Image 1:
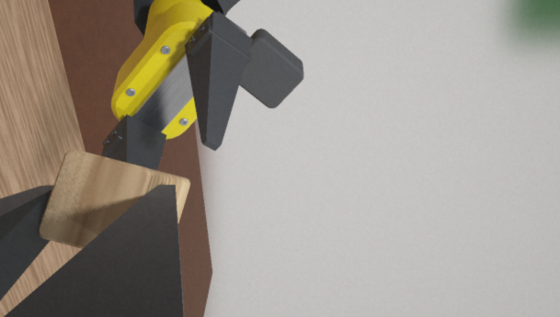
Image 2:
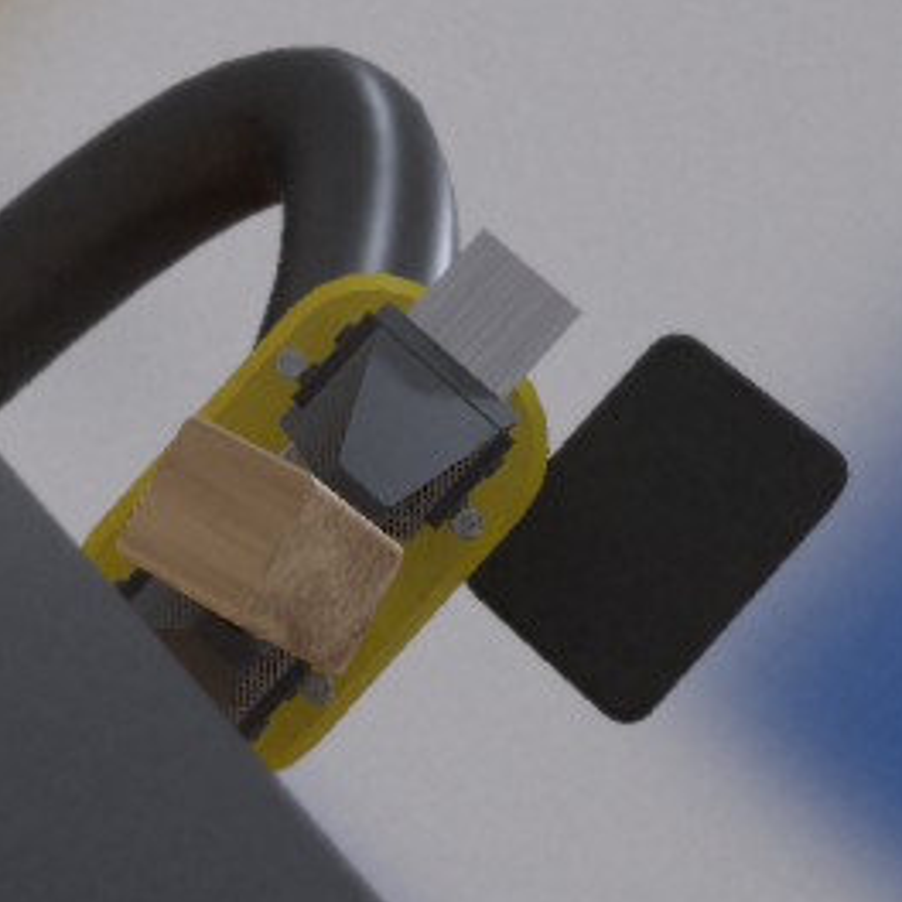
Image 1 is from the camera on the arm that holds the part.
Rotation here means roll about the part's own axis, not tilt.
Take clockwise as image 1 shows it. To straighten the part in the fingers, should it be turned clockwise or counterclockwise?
Counterclockwise
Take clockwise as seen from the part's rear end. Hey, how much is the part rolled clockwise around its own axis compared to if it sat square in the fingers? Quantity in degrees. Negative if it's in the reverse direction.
15
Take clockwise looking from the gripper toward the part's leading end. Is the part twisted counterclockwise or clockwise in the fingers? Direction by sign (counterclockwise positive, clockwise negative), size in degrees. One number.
-15
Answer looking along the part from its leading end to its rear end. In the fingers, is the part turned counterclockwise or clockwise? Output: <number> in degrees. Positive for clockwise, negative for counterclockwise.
-15
